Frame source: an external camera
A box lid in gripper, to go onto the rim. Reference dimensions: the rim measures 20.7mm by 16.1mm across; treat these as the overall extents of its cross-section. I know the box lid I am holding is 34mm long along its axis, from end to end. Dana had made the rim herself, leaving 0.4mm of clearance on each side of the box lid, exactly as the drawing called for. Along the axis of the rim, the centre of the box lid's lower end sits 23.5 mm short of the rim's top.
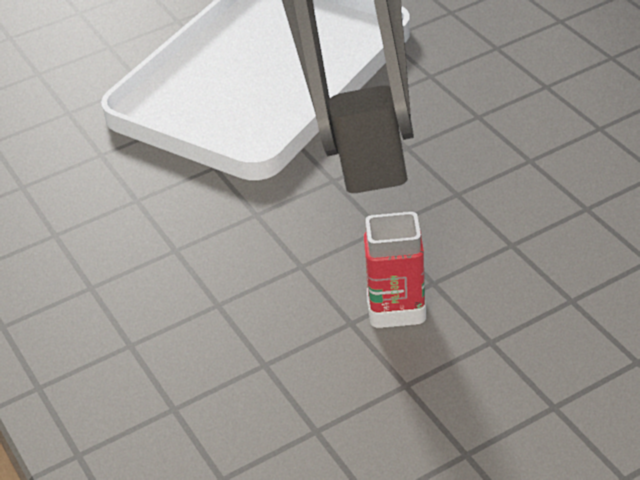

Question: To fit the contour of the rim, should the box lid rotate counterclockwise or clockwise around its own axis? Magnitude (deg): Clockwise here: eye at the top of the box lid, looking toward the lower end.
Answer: 0°
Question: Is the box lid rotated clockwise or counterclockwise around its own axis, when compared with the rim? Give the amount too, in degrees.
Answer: 0°
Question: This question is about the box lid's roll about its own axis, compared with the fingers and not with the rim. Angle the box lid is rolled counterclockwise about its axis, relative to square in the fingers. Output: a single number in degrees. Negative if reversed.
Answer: 2
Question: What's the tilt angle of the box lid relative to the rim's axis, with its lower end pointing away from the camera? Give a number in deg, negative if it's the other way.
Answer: -10
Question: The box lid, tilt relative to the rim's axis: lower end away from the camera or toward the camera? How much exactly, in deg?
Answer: toward, 10°
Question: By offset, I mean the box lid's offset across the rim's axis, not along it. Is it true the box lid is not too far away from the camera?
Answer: No
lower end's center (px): (375, 177)
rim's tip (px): (392, 227)
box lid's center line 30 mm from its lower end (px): (363, 109)
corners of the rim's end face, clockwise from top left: (365, 216), (416, 211), (421, 238), (368, 243)
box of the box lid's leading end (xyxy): [343, 159, 408, 195]
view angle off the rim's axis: 48°
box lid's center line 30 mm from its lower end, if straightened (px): (372, 116)
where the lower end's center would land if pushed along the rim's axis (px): (378, 222)
